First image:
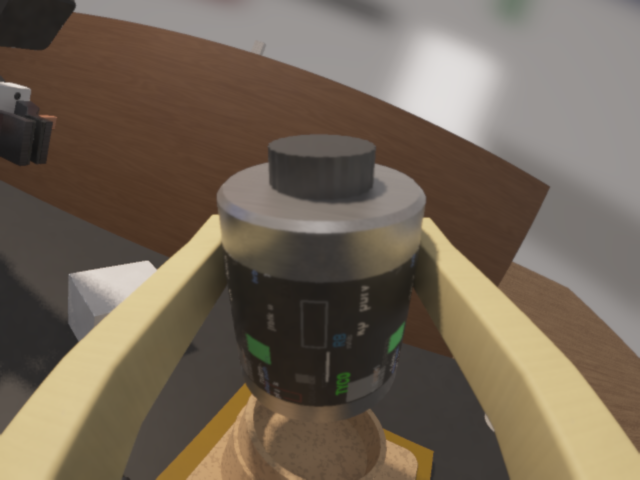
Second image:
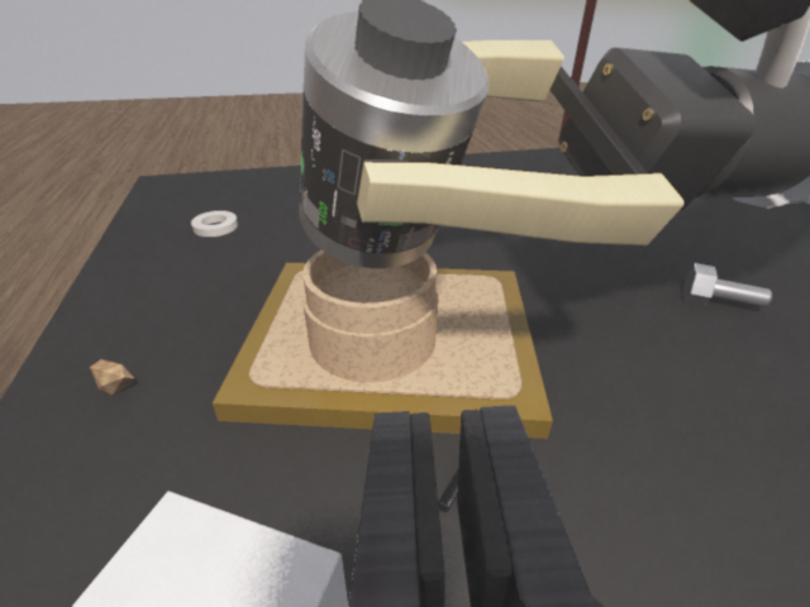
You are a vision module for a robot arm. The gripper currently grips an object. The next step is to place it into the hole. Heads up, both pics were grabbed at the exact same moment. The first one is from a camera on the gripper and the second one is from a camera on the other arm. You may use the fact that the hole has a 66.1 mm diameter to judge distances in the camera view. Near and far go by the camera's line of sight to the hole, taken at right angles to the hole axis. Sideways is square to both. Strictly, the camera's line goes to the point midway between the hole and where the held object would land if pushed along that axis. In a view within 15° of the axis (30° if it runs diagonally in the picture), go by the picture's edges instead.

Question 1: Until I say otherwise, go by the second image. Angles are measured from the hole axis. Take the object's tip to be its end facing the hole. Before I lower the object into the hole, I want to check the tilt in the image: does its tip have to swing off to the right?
Yes

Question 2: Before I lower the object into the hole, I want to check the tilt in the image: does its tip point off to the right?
No

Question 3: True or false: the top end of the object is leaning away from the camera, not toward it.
False

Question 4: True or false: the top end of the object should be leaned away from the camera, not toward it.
True

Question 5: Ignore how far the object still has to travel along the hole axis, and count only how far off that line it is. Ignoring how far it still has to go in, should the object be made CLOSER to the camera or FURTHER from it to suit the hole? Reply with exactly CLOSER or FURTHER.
FURTHER

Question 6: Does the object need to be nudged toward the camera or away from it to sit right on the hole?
Away from it

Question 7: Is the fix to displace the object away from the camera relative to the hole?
Yes
